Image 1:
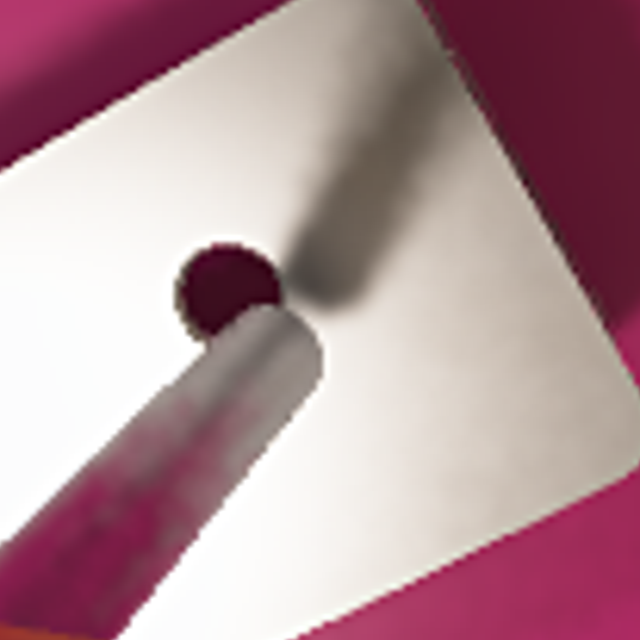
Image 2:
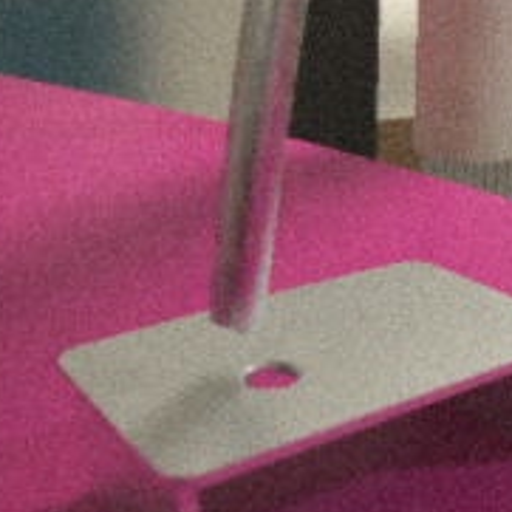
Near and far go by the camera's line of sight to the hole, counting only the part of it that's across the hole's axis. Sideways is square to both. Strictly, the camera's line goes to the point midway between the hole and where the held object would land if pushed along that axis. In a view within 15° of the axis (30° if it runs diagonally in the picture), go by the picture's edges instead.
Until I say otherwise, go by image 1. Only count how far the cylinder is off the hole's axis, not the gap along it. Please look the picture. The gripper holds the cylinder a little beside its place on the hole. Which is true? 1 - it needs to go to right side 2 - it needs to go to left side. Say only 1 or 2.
2

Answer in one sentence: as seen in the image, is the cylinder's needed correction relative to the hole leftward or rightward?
Its needed correction is leftward.

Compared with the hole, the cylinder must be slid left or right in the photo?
Left

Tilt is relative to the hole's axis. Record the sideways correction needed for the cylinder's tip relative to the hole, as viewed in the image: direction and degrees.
Left, 8°

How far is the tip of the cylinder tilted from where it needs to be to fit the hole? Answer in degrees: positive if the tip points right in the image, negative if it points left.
+8°
